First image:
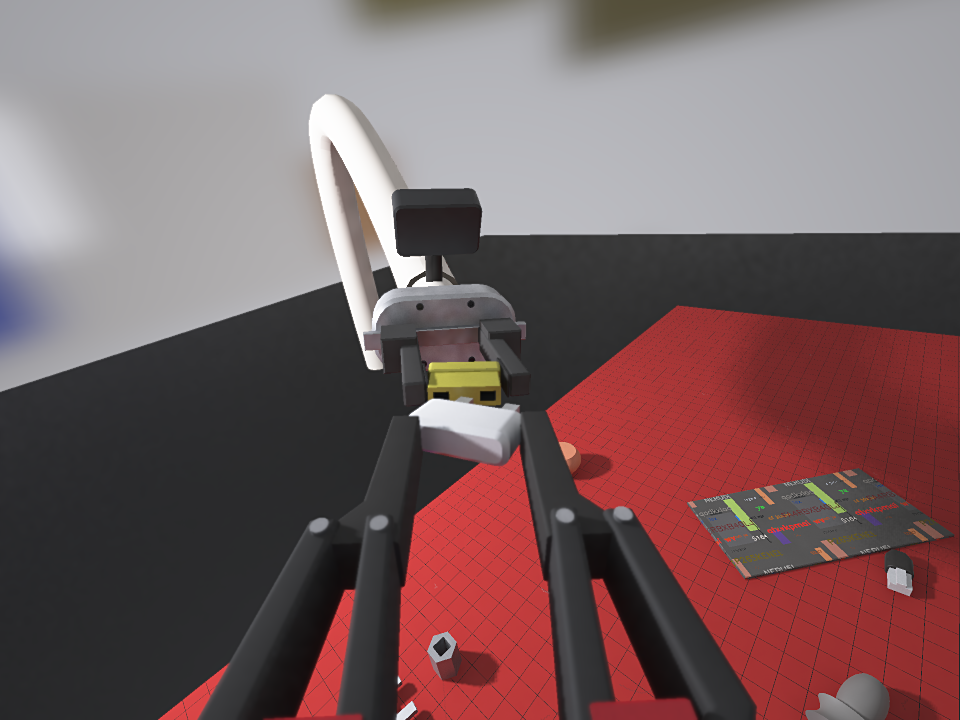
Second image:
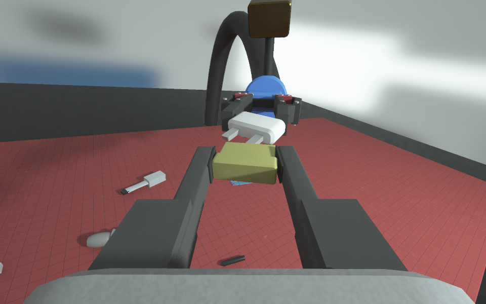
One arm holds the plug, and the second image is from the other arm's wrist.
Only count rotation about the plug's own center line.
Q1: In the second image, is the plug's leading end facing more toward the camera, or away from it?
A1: Toward

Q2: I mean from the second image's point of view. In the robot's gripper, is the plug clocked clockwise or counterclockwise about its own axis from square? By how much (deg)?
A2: 1° counterclockwise
